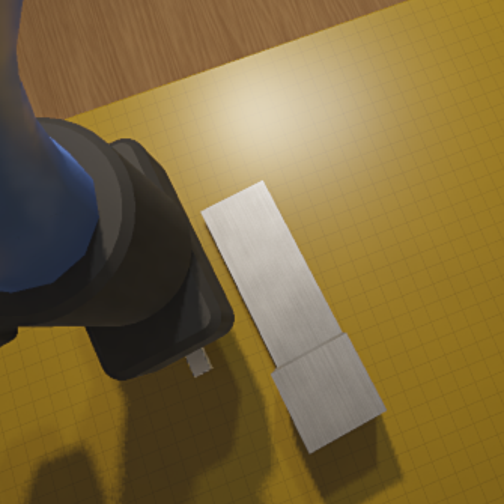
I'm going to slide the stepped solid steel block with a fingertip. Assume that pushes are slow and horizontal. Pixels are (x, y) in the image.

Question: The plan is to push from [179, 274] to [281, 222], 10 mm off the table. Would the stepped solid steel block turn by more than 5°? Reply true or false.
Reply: true
